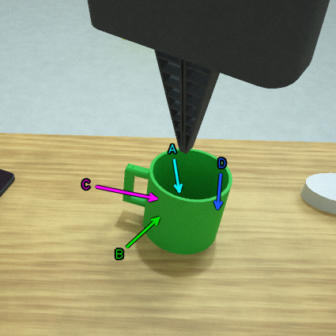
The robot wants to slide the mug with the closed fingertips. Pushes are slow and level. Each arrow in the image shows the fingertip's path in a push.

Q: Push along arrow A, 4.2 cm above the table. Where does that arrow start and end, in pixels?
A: From (174, 159) to (179, 191)

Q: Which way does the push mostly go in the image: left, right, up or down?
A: down

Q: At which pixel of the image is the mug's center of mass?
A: (178, 203)

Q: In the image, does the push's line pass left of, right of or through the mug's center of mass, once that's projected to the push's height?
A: Through it

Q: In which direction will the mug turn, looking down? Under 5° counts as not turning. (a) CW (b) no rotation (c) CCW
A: b
